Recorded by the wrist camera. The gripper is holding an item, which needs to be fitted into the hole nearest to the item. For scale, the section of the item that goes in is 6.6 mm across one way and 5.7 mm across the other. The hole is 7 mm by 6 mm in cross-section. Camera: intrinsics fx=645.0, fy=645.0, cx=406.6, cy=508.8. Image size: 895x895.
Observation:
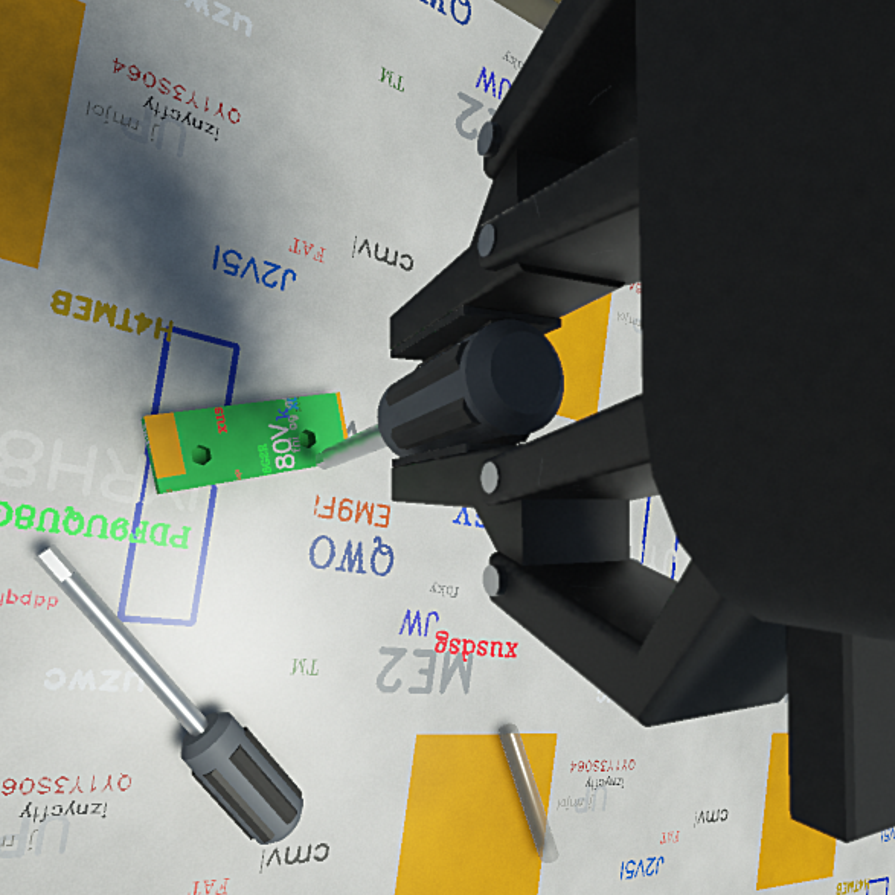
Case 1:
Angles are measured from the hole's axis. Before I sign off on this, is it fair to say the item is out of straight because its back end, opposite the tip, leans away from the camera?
No
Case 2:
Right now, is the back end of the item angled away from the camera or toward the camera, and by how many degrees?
Toward the camera, 3 degrees
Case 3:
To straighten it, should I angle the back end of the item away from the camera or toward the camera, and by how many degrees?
Away from the camera, 3 degrees
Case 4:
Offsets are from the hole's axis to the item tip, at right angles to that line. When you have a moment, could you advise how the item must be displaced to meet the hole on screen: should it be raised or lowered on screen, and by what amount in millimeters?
Raised, 8.4 mm
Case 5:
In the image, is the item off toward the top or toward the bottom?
Bottom
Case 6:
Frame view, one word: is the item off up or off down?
down
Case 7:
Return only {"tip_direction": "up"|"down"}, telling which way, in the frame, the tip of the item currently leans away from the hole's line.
{"tip_direction": "down"}
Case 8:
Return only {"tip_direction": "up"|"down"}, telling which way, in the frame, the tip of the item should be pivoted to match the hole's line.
{"tip_direction": "up"}
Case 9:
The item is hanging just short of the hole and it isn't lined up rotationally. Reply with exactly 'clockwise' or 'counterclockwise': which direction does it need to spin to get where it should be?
counterclockwise
